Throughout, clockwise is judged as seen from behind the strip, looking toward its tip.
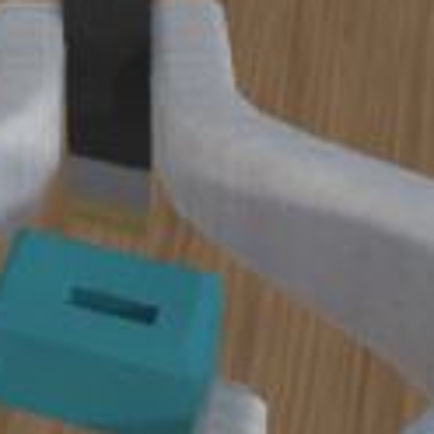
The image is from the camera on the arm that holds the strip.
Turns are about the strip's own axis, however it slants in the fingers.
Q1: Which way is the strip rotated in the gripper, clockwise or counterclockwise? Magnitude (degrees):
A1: Clockwise, 16 degrees
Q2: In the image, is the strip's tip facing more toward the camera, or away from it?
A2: Away
